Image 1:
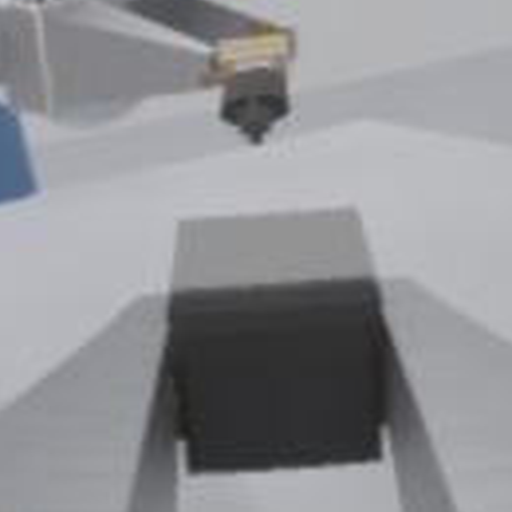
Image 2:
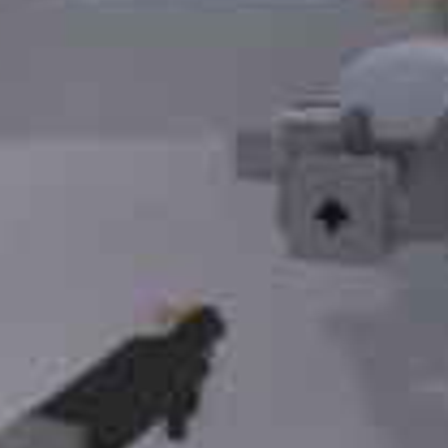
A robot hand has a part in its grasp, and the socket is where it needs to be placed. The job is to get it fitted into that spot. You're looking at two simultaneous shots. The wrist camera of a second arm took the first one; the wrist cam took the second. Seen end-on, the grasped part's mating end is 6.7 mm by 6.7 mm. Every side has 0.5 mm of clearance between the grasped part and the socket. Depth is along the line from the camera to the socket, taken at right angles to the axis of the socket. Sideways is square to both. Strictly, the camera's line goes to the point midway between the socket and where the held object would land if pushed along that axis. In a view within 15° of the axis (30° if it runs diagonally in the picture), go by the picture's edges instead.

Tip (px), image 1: [255, 131]
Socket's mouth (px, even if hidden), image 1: [273, 288]
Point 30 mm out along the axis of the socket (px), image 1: [266, 191]
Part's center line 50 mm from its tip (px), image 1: [254, 77]
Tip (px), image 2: [212, 320]
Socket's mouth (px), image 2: [331, 214]
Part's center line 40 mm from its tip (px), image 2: [81, 427]
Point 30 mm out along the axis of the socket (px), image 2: [285, 245]
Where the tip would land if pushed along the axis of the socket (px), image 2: [337, 233]
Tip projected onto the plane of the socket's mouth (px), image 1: [264, 316]
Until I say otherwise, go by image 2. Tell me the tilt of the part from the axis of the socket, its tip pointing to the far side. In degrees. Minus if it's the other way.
-3.4
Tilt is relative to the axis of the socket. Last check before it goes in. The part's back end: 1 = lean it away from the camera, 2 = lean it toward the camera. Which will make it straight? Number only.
2
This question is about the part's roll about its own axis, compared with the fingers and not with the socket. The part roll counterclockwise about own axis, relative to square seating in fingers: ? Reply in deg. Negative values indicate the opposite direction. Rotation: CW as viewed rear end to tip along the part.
1.9
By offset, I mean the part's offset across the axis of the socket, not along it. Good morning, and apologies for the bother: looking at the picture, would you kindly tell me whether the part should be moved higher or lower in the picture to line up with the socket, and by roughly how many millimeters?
Higher, by 4.1 mm
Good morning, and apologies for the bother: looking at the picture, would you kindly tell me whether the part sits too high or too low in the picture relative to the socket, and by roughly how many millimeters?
Too low, by 4.1 mm
